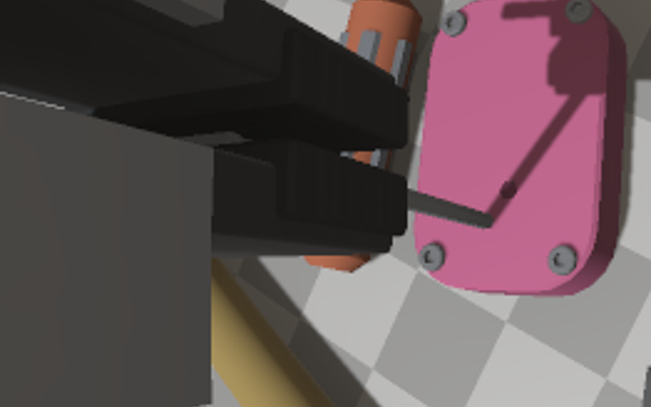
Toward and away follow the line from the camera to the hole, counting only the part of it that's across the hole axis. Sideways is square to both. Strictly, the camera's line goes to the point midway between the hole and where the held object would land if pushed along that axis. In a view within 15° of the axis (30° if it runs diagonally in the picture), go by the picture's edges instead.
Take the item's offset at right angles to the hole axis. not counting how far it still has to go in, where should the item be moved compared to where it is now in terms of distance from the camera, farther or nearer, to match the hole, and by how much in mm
nearer, 1.6 mm
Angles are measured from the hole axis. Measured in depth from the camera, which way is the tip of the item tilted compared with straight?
Away from the camera
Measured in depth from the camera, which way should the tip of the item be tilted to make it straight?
Toward the camera
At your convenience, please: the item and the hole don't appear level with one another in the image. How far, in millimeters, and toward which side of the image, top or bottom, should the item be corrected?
Toward the top, 6.7 mm
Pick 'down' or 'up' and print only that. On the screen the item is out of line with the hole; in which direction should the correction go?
up
